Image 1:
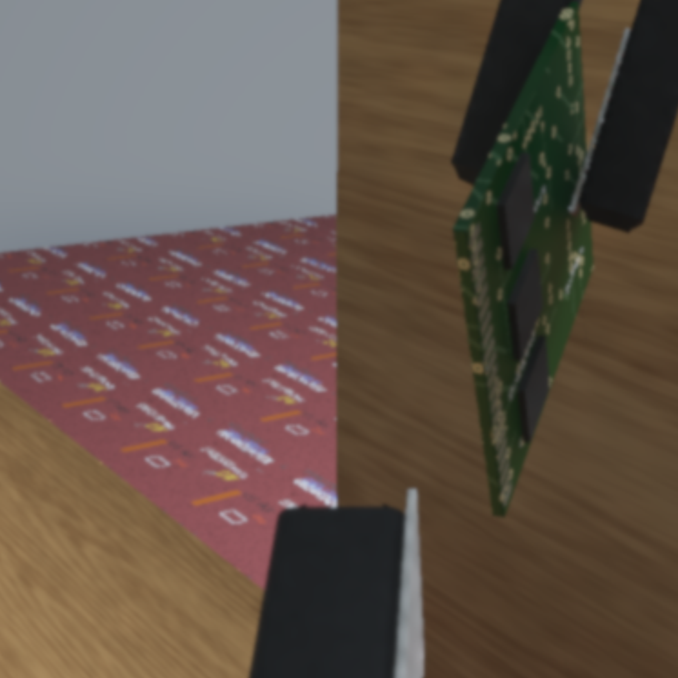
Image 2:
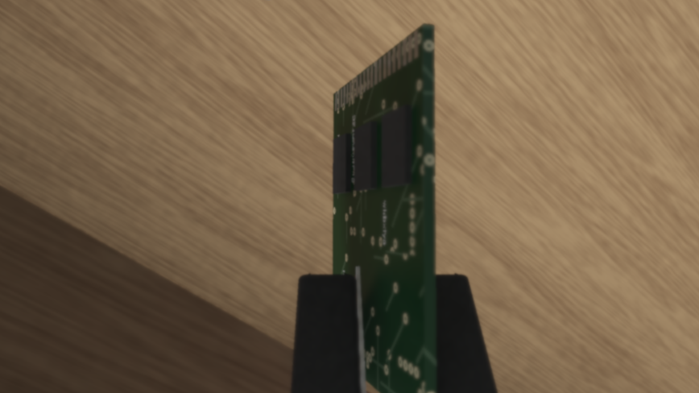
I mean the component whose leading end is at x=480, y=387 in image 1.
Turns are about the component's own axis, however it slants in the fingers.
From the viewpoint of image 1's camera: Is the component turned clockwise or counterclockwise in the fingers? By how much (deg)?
15° counterclockwise
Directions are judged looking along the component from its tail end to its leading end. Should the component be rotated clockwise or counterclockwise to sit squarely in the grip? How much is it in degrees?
15° counterclockwise
